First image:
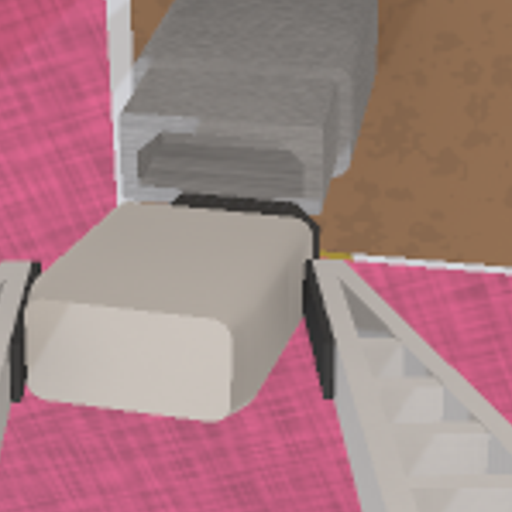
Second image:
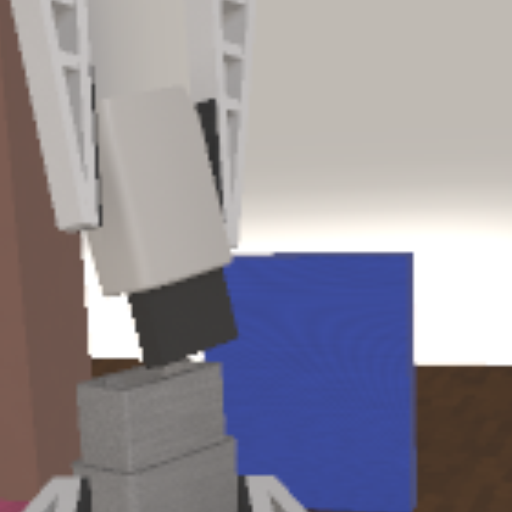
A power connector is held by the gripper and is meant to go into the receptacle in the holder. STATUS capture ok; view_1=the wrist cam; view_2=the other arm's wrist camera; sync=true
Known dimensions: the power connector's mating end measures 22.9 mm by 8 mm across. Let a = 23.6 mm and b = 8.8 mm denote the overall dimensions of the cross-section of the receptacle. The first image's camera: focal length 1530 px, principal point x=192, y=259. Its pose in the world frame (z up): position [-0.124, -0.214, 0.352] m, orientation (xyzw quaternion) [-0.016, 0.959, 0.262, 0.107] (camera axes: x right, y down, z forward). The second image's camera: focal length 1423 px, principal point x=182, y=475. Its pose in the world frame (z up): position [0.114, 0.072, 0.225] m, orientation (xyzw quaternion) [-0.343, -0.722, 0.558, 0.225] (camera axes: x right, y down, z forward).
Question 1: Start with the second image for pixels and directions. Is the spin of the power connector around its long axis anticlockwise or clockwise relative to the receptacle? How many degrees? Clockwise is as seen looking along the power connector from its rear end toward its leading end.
1 degree anticlockwise
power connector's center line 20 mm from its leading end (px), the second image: x=162, y=253
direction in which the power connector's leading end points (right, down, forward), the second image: [0.24, 0.95, 0.19]
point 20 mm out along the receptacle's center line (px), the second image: x=143, y=272
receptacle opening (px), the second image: x=150, y=373
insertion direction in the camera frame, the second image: [0.06, 0.96, 0.28]
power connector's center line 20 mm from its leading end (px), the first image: x=200, y=271
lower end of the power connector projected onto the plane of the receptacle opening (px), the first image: x=244, y=211
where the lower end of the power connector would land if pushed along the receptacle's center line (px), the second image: x=188, y=373
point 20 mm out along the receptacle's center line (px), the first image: x=188, y=233
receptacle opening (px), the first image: x=220, y=164
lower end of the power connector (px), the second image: x=187, y=354
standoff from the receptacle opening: 3.9 mm
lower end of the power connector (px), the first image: x=239, y=224

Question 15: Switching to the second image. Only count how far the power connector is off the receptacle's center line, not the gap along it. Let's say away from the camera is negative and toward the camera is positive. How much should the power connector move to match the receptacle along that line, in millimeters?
-2.4 mm

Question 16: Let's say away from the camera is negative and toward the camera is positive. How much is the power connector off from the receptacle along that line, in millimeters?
+2.4 mm

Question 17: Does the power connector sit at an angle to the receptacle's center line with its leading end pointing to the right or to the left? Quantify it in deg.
10 degrees right

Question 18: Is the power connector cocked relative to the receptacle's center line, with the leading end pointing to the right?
yes

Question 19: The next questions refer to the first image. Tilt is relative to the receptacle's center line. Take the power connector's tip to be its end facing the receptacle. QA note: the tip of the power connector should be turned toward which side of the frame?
Left
